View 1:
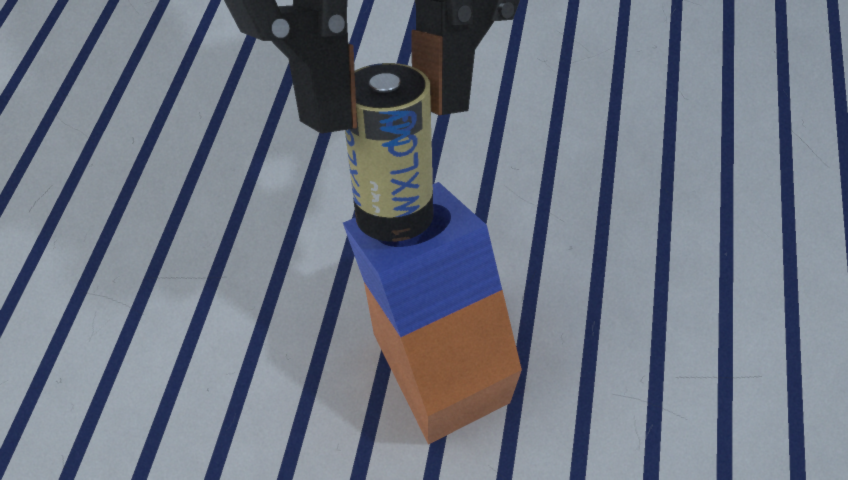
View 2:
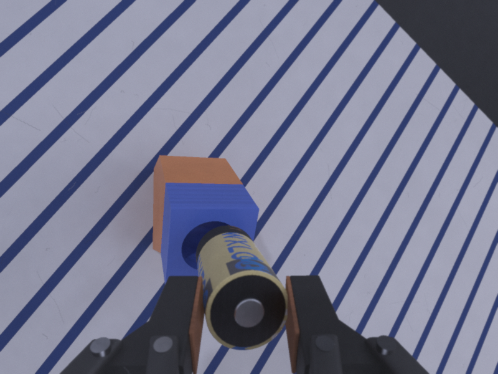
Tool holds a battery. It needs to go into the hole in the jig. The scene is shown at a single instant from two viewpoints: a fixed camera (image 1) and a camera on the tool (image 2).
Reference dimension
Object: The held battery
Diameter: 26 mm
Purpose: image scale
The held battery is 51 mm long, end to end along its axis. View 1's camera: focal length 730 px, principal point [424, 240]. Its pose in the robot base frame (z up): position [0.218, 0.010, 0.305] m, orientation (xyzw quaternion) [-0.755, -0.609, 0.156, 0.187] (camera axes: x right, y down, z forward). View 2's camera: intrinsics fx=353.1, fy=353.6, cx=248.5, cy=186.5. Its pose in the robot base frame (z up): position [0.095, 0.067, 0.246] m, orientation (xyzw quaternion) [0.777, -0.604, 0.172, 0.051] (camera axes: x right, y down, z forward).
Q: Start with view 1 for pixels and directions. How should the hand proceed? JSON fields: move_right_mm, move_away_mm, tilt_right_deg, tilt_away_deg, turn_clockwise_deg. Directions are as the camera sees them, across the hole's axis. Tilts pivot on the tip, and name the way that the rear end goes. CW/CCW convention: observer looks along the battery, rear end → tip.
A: {"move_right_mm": 5.1, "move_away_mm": 1.3, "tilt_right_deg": -10, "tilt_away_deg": 13, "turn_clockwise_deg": 0}
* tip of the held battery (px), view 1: [394, 215]
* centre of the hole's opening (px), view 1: [413, 224]
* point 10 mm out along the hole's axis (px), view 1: [405, 199]
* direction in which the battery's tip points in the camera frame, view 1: [0.03, 0.73, 0.69]
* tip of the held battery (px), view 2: [225, 253]
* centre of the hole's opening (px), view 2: [211, 246]
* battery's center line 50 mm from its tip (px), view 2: [248, 311]
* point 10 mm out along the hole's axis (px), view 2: [215, 260]
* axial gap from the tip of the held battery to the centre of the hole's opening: 6.0 mm
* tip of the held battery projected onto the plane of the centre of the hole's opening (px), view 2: [222, 246]
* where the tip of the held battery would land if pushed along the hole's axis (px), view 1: [399, 230]
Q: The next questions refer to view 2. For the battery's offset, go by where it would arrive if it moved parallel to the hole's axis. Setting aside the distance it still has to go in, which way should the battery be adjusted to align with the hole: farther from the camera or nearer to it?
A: Nearer
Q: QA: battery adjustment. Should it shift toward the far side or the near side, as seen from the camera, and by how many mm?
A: Near side, 2.0 mm
